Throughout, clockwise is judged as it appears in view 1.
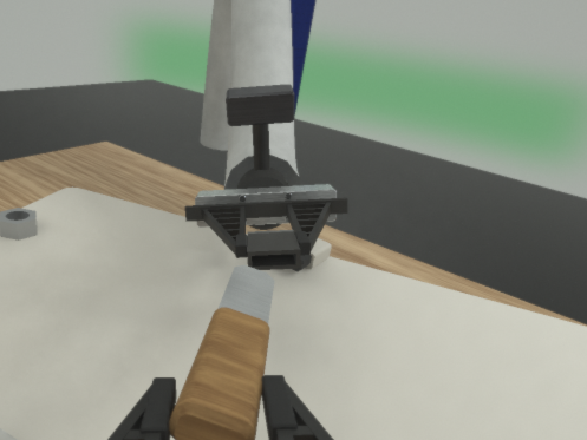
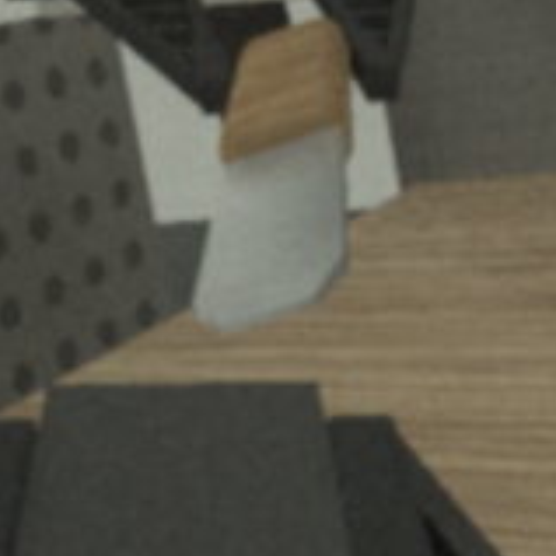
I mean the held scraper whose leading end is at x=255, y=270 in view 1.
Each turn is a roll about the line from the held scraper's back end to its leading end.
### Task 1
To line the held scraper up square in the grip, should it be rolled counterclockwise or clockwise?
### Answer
Counterclockwise
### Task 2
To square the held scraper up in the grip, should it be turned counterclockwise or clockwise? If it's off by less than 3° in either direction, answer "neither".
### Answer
Counterclockwise
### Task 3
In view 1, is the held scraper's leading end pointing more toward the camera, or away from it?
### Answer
Away
